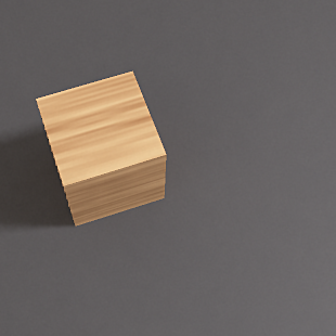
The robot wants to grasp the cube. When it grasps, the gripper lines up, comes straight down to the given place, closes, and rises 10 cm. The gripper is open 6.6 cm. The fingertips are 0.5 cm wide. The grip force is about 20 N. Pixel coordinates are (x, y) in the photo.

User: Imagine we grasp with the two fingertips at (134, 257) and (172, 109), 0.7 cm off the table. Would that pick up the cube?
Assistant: No
